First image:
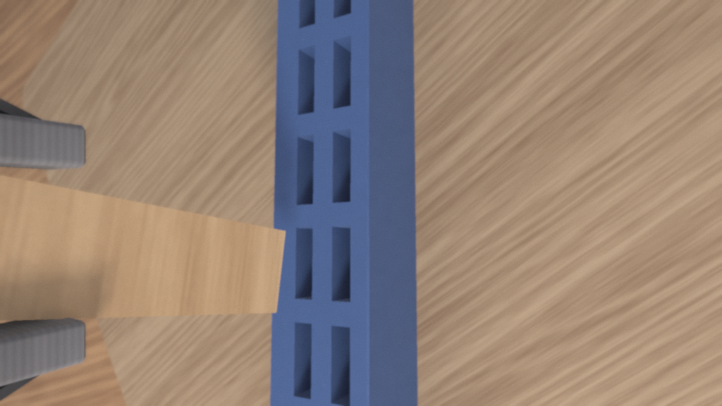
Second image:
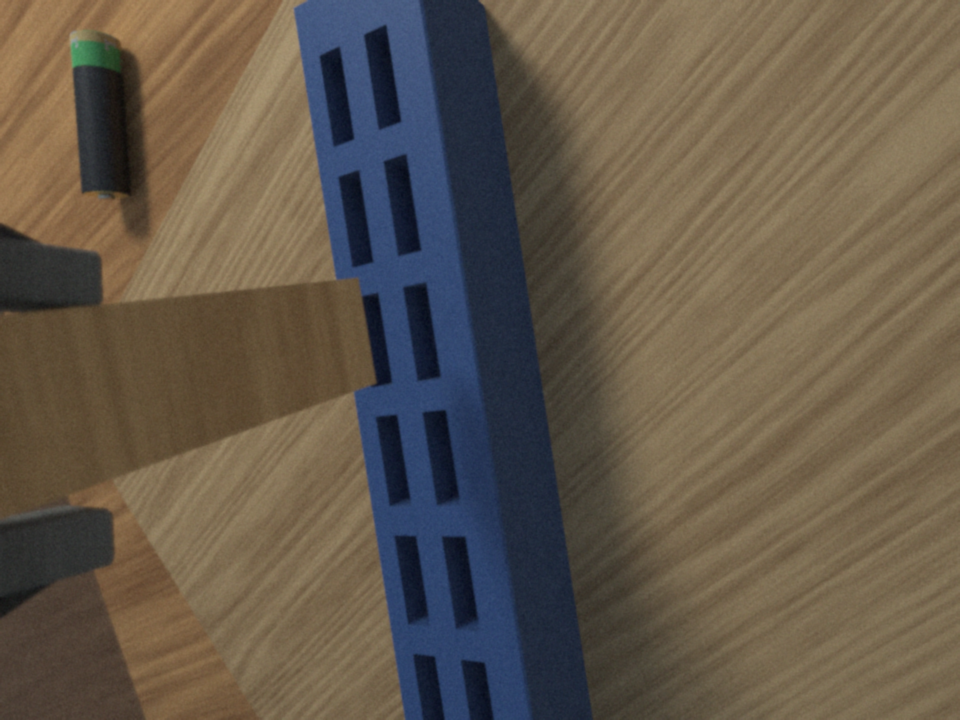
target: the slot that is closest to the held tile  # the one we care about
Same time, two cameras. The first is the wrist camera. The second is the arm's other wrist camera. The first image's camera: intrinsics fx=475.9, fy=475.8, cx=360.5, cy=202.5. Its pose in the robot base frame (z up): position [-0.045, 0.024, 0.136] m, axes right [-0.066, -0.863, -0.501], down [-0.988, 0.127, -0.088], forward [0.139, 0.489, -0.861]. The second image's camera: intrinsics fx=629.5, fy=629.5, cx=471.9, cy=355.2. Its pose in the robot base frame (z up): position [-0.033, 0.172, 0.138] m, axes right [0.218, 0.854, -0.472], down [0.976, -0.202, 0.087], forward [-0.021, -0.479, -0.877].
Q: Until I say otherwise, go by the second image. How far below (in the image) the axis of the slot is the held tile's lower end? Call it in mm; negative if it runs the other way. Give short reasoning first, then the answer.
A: Leading end at x=356, y=332, slot at x=421, y=332
Gap along the axis ≈ 16.6 mm
Pushed straight in, it lands at x=407, y=327
Its miss has a component of 5.8 px up in the image
Scale that way ≈ 4.91 px/mm
Offset = 5.8 / 4.91 = 1.2 mm
Final answer: -1.2

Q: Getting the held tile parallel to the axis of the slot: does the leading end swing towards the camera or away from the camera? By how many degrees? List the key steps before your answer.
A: If it were straight, the held tile would be seen about 39° from end-on
It's seen about 38° from end-on
Its tail end leans 39 - 38 = 1° towards the camera, so its leading end points away from the camera
Final answer: towards, 1°

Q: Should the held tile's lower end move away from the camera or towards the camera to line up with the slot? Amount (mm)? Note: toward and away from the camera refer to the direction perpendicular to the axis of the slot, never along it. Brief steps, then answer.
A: The second image: leading end at x=356, y=332, slot at x=421, y=332
The first image: leading end at x=272, y=270, slot at x=304, y=263
Let g be the gap along the axis, d the offset away from the second image's camera, and s the offset downward in the second image
s ≈ -1.2 mm
In the second image it looks 11.8 mm out along the axis: 0.54 g + 0.84 d + 0.01 s = 11.8
In the first image it looks 7.4 mm out along the axis: 0.6 g - 0.8 d - 0.09 s = 7.4
Solving: g = 16.6 mm, d = 3.4 mm
Final answer: towards, 3.4 mm

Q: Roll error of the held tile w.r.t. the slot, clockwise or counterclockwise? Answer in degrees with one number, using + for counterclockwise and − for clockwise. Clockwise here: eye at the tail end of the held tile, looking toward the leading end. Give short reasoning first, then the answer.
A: Across its leading end, its midline runs from x=347, y=279 to x=365, y=383
Matched to the slot, that would run from x=345, y=279 to x=367, y=383
So it's rolled about 3° clockwise
Final answer: -3

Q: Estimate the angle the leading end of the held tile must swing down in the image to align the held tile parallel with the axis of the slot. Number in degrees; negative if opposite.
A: 5

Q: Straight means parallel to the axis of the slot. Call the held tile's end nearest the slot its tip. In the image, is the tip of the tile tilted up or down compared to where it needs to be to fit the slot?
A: up
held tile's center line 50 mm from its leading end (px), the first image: x=54, y=252
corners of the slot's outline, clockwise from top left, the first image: x=296, y=227, x=312, y=227, x=312, y=299, x=295, y=298
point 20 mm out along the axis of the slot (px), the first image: x=253, y=264
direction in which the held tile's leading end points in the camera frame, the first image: [0.51, 0.18, 0.84]
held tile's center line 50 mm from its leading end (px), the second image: x=84, y=394
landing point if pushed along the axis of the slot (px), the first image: x=313, y=268

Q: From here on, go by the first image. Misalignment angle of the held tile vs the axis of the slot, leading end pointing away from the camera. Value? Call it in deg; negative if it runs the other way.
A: 0

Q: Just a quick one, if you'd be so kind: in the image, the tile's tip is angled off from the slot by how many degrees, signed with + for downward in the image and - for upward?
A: +5°
